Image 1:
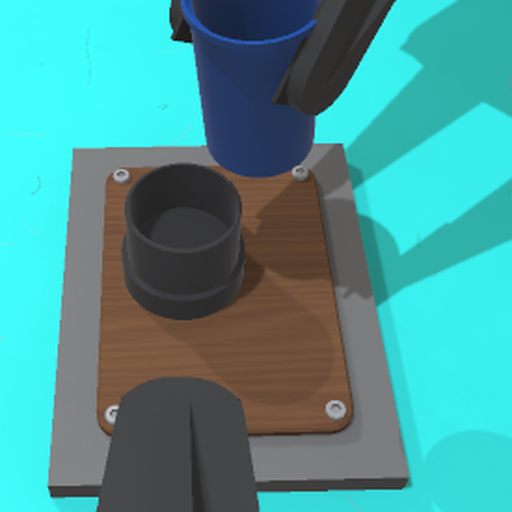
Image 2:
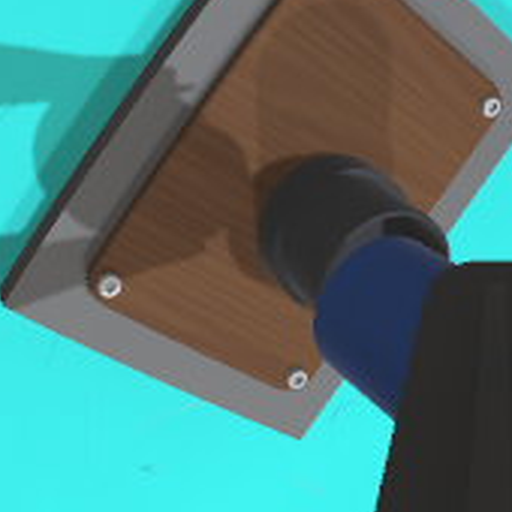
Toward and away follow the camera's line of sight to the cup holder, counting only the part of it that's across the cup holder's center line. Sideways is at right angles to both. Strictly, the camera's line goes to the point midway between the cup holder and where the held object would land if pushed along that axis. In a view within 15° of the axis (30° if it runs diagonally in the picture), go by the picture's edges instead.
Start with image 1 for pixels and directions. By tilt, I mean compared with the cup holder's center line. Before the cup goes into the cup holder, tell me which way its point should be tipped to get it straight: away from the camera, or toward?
Toward

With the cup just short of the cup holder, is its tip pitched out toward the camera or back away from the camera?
Back away from the camera

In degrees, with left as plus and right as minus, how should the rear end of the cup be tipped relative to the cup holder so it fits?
-5°

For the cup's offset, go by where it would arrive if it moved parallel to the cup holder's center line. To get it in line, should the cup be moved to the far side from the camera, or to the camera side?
To the camera side, 4 mm.

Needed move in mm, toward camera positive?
4 mm

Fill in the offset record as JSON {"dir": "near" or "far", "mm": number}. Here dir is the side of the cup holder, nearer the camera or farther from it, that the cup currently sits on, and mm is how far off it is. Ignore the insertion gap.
{"dir": "far", "mm": 4}

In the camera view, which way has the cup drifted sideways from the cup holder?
To the right
